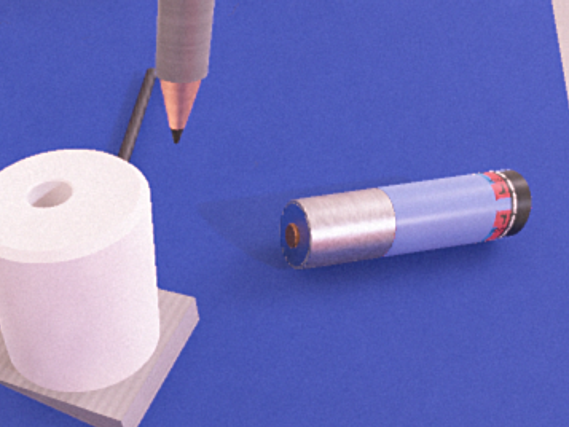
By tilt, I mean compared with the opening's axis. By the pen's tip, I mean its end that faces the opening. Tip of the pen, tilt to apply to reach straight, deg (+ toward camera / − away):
-4°
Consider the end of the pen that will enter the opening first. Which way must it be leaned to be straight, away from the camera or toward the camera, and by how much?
Away from the camera, 4°
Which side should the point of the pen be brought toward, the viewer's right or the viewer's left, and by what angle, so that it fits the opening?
The viewer's right, 6°
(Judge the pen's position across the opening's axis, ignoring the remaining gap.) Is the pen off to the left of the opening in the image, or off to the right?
It's off to the right.
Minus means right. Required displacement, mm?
30.0 mm
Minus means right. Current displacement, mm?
-30.0 mm
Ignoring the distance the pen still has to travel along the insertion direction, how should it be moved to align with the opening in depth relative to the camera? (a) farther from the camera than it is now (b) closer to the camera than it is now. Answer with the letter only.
a
